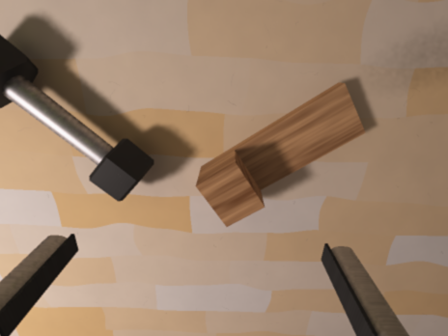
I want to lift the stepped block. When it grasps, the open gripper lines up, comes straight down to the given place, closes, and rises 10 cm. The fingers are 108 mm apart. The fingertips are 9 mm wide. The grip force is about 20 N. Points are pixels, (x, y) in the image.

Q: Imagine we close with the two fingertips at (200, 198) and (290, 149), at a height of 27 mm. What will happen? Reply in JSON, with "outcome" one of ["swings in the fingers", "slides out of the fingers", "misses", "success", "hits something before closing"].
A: {"outcome": "success"}
